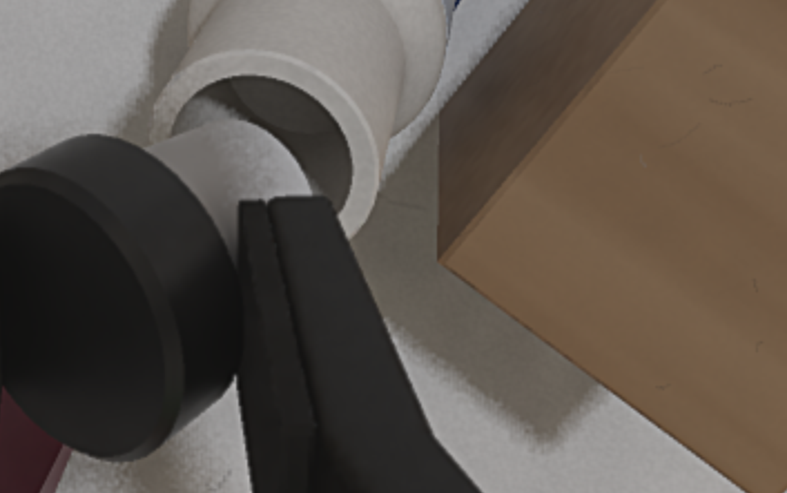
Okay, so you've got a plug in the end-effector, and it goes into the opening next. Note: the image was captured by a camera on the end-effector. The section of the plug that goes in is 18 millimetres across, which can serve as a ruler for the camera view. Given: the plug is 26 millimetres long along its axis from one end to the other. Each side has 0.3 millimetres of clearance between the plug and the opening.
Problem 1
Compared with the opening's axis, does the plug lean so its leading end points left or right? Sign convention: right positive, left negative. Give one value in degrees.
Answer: +23.2
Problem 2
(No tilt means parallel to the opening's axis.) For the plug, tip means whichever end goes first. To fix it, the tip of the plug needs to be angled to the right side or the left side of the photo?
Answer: It needs to be angled to the left side.
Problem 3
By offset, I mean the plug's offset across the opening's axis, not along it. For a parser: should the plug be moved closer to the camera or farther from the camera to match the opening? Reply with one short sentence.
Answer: It should be moved closer to the camera.
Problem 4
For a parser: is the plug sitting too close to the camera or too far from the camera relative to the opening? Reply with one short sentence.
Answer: It is too far from the camera.
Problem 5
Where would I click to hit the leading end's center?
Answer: (247, 197)
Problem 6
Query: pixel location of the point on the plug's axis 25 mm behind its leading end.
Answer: (66, 312)
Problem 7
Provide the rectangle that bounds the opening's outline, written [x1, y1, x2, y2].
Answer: [168, 75, 352, 245]
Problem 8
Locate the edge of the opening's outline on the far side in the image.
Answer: (228, 235)
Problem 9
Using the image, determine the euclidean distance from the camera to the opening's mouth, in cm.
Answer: 13.6 cm
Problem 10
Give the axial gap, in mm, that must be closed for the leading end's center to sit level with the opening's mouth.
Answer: 5.7 mm
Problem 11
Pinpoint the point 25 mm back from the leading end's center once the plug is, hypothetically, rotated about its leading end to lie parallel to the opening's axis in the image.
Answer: (181, 354)
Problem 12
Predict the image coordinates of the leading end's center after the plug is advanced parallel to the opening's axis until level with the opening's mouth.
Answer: (259, 169)
